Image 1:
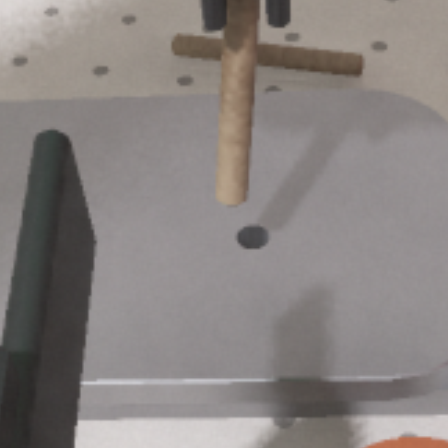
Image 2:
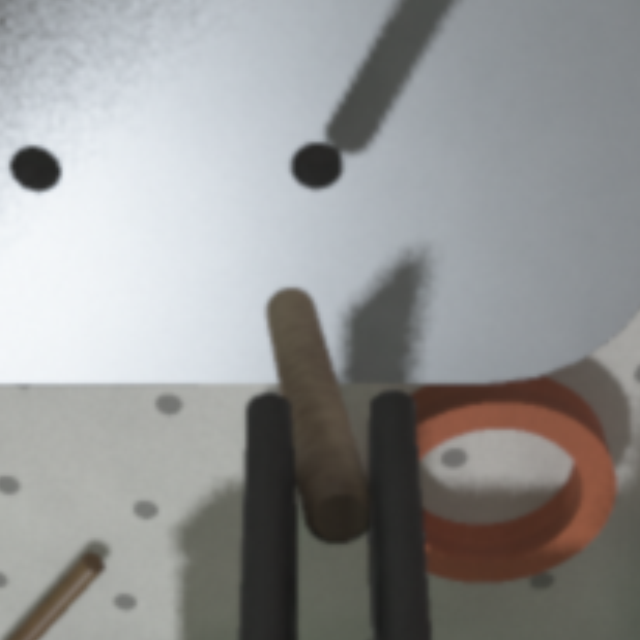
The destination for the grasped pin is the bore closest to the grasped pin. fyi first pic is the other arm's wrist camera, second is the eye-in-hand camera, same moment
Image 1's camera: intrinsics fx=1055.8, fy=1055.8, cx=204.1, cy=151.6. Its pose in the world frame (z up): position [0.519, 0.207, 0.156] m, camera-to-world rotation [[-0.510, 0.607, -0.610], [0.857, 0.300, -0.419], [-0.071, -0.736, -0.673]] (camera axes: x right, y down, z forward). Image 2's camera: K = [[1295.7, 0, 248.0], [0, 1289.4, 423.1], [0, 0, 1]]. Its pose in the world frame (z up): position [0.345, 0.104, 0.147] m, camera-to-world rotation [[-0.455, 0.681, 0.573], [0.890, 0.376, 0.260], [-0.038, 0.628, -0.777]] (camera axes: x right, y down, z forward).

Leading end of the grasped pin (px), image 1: (231, 199)
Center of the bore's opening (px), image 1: (252, 237)
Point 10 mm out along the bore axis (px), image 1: (250, 198)
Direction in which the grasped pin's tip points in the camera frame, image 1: [-0.04, 0.88, 0.48]
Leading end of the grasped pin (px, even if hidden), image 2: (290, 309)
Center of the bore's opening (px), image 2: (316, 166)
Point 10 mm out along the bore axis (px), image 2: (317, 209)
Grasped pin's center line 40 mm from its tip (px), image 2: (331, 480)
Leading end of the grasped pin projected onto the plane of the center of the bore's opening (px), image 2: (292, 225)
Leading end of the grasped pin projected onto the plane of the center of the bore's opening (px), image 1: (236, 269)
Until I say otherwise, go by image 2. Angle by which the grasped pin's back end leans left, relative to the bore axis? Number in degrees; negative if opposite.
-5.4
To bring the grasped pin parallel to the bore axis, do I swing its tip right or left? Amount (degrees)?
Right, 5.4 degrees
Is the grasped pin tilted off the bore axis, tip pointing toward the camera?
No
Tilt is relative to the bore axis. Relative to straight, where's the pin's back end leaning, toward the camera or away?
It's leaning toward the camera.
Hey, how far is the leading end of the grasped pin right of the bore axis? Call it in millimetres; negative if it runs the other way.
-2.8
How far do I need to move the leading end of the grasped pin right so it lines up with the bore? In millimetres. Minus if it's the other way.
2.8
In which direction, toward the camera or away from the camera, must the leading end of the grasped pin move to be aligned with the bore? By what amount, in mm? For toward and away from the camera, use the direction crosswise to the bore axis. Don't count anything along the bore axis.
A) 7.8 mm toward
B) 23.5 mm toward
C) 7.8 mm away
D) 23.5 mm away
A
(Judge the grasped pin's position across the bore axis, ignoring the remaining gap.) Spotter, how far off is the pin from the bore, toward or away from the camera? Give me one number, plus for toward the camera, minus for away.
-7.8 mm
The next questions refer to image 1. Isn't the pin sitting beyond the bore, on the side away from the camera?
No
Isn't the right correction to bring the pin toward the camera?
No
